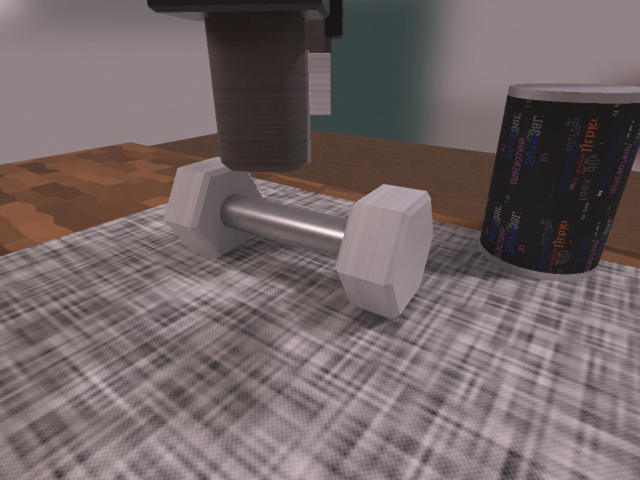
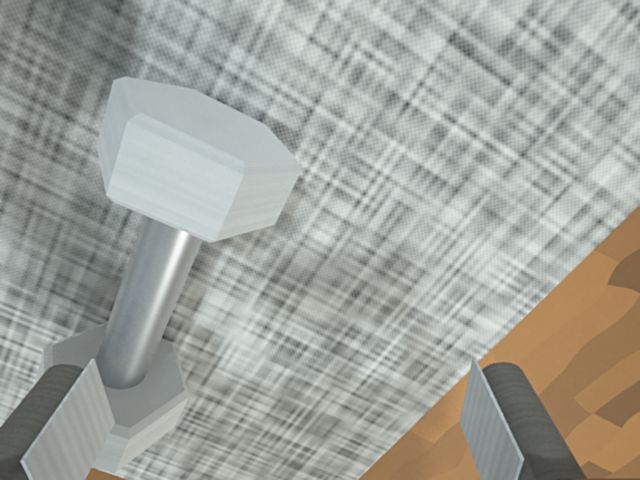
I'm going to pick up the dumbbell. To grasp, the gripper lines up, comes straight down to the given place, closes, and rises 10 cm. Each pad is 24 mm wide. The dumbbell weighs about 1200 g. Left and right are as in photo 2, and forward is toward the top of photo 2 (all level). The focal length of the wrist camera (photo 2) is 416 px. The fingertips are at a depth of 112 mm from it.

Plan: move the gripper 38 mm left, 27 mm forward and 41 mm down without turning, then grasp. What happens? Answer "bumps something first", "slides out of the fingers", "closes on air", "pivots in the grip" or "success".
slides out of the fingers

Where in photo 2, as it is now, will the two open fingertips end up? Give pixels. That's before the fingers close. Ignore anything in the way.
(30, 235) and (324, 234)

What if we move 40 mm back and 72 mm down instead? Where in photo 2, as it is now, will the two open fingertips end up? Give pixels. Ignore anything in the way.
(196, 336) and (404, 335)

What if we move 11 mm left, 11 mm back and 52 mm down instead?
(145, 309) and (391, 308)
